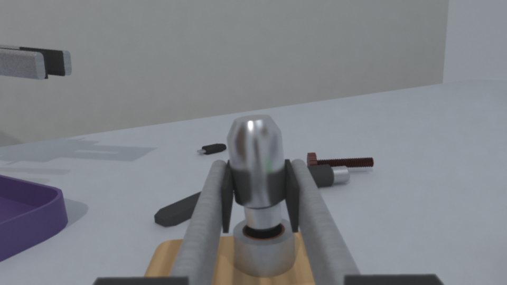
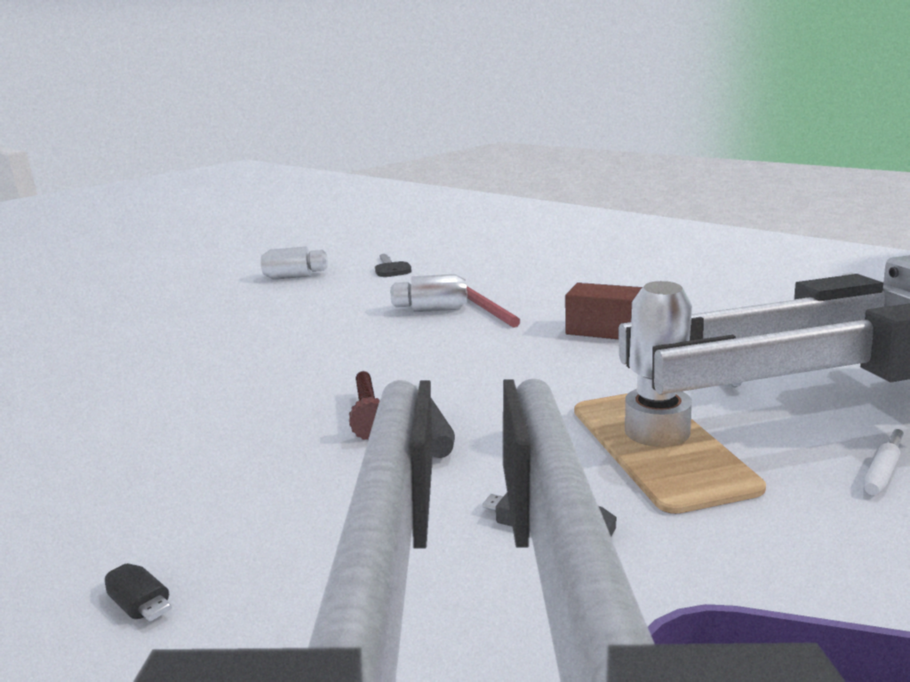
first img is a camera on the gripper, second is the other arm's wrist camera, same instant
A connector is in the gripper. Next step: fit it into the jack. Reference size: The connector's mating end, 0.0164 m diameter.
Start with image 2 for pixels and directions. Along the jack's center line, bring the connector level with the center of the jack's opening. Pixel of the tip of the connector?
(656, 399)
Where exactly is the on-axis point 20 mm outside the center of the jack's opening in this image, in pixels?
(659, 356)
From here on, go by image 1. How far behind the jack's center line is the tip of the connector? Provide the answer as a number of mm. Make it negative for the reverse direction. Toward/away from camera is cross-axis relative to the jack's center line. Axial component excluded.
1
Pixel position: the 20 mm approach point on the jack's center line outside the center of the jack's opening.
(261, 187)
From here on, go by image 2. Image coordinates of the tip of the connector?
(656, 395)
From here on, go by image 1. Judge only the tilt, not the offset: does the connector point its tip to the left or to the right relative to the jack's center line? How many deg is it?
3° right
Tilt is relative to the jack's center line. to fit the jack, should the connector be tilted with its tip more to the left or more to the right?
left
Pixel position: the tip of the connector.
(264, 225)
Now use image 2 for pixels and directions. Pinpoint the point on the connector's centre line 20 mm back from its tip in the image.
(658, 353)
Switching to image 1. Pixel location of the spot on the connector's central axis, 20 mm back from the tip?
(259, 183)
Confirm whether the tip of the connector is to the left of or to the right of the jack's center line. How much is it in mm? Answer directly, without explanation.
0 mm
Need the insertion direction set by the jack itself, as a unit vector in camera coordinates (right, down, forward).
[0.05, 0.97, 0.24]
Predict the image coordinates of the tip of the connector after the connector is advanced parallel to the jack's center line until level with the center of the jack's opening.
(264, 228)
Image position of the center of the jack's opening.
(263, 229)
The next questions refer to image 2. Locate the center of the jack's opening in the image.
(658, 399)
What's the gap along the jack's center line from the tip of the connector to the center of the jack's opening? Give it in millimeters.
2 mm
